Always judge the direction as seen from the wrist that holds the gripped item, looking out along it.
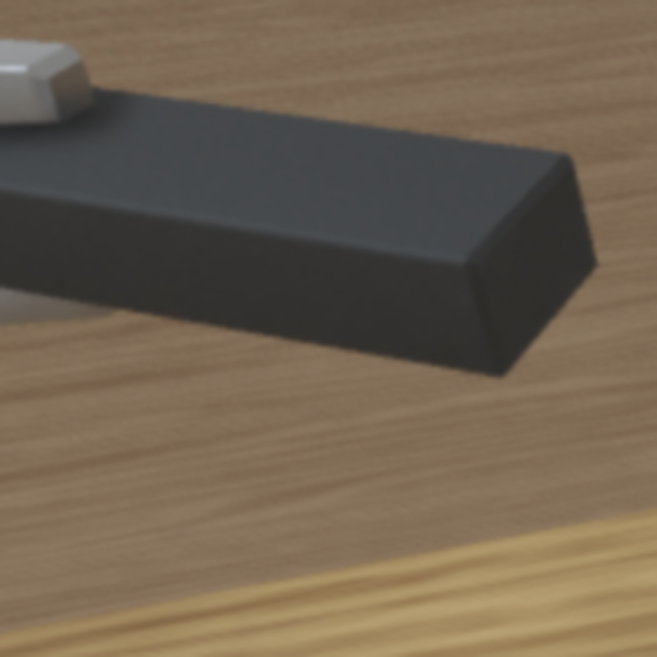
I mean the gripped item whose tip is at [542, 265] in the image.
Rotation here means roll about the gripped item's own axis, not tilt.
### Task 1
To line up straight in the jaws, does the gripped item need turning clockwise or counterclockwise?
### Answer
counterclockwise
